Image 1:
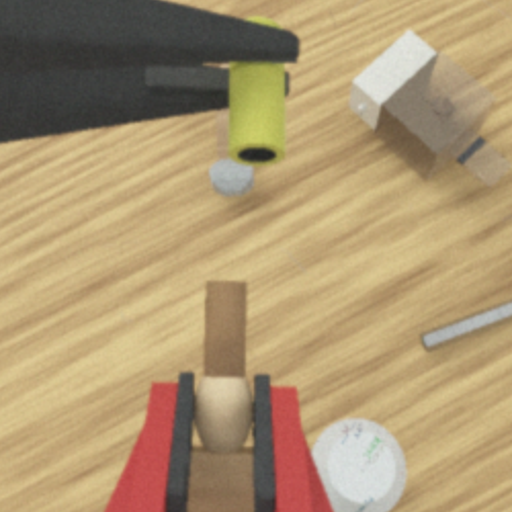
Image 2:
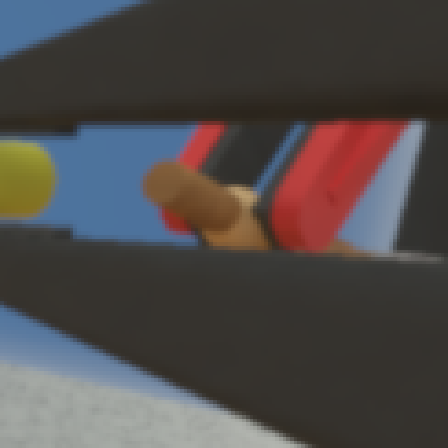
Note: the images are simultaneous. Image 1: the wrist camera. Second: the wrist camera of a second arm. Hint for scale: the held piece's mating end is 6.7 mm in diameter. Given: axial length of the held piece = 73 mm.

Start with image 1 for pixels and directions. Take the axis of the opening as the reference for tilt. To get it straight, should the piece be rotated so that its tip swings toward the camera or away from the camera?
Away from the camera
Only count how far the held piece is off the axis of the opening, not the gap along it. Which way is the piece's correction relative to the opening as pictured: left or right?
Right
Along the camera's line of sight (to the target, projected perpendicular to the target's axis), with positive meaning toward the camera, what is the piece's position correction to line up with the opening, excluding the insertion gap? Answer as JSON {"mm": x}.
{"mm": -0.8}
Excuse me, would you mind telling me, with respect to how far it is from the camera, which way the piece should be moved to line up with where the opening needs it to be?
Farther from the camera
